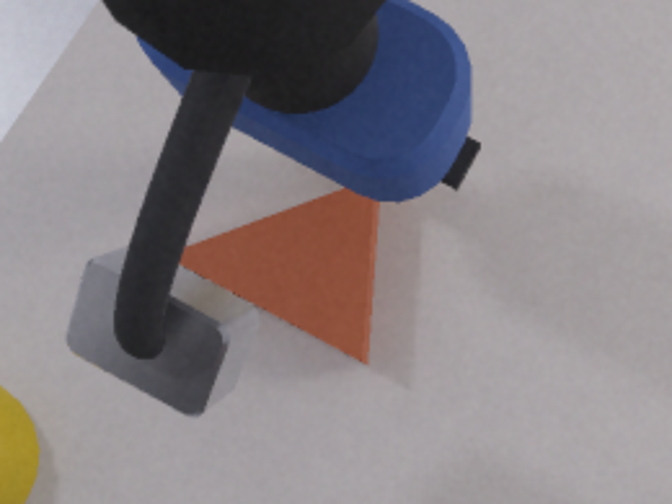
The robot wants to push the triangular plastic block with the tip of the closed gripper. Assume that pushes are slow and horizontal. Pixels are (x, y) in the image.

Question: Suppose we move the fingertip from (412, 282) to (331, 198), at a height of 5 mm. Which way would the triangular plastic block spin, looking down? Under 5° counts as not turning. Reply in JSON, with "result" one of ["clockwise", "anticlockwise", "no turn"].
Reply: {"result": "anticlockwise"}
